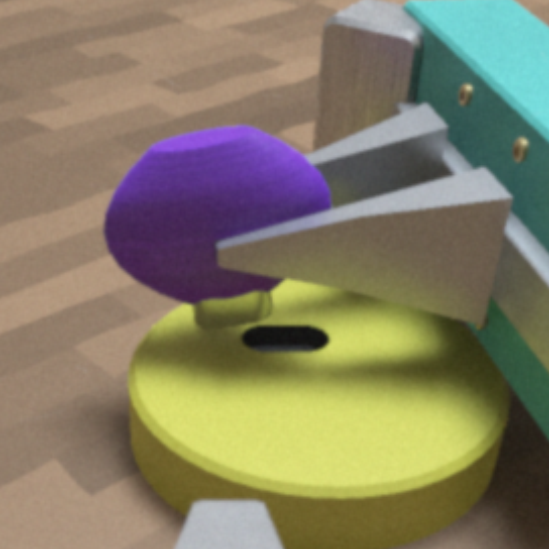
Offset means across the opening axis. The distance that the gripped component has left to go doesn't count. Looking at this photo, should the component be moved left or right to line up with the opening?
It should be moved right.
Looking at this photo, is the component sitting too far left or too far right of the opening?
It's sitting too far left.
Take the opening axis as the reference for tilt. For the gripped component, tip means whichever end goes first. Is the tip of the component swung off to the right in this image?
Yes.
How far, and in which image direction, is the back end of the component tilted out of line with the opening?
11° to the left
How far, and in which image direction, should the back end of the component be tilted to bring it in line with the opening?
11° to the right
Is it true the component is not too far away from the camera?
Yes
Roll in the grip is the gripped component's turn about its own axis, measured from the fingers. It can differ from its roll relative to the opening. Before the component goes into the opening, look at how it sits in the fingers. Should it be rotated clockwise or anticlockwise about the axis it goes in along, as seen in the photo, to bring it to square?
It should be rotated anticlockwise.
